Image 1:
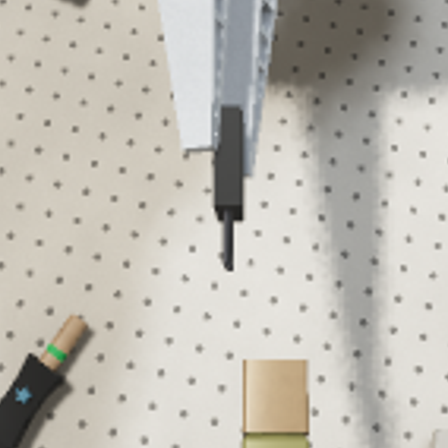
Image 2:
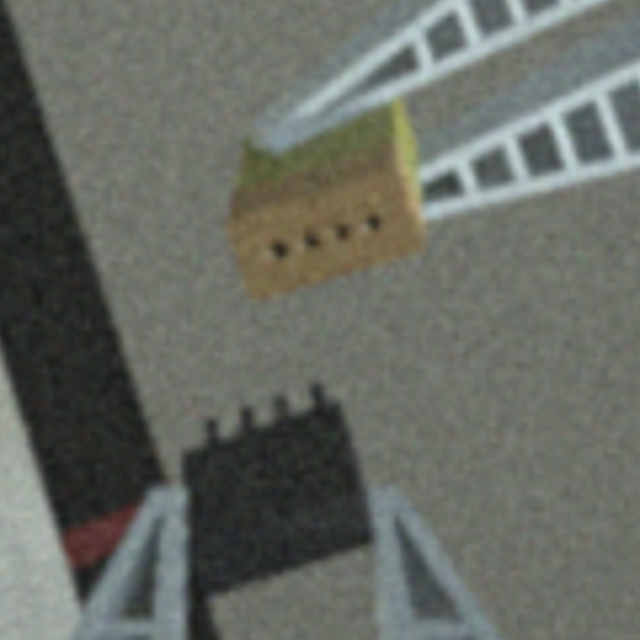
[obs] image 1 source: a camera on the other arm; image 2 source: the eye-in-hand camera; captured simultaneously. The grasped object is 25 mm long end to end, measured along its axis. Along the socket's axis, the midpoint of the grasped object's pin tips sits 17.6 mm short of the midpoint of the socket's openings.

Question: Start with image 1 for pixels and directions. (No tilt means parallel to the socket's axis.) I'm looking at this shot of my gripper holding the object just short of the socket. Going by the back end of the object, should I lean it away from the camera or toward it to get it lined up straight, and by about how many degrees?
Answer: Away from the camera, 7°
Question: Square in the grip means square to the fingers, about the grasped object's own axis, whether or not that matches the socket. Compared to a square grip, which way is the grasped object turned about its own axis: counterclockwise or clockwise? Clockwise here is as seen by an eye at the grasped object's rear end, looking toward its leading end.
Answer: counterclockwise
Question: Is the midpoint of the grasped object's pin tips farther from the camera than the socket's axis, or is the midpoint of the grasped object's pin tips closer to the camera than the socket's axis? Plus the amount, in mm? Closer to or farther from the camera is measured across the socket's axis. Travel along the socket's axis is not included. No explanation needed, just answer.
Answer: 8.4 mm farther
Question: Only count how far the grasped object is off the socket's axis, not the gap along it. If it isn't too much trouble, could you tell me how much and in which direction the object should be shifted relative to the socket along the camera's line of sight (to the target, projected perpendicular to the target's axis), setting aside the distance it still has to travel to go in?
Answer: 8.4 mm toward the camera
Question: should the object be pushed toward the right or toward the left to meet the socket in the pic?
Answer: toward the right
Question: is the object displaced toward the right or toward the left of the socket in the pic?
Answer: toward the left
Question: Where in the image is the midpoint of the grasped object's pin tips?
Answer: (227, 266)
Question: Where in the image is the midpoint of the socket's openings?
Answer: (274, 371)
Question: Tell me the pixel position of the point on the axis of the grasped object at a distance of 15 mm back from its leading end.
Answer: (229, 175)
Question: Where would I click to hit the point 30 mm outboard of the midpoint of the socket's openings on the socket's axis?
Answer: (274, 176)
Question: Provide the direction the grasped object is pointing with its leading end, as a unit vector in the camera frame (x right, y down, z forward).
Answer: [-0.01, 0.92, -0.38]
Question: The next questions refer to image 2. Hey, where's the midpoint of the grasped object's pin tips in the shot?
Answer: (263, 406)
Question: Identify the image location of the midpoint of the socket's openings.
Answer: (324, 236)
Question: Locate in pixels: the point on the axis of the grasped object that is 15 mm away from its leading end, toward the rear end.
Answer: (273, 484)
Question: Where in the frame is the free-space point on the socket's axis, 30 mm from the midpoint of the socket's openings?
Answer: (315, 367)
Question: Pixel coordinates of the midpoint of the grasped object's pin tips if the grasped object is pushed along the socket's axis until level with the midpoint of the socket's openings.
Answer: (273, 326)
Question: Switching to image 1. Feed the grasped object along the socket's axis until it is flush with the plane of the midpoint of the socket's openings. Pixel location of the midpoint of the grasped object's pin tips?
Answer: (225, 380)
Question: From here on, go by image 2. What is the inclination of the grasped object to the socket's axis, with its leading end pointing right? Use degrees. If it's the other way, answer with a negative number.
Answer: -7
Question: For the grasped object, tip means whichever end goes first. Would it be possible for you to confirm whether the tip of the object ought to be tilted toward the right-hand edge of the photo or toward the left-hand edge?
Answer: It ought to be tilted toward the right-hand edge.
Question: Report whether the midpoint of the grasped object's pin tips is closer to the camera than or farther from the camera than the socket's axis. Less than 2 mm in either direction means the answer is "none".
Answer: farther
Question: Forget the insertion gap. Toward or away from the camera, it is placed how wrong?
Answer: Too far away from the camera
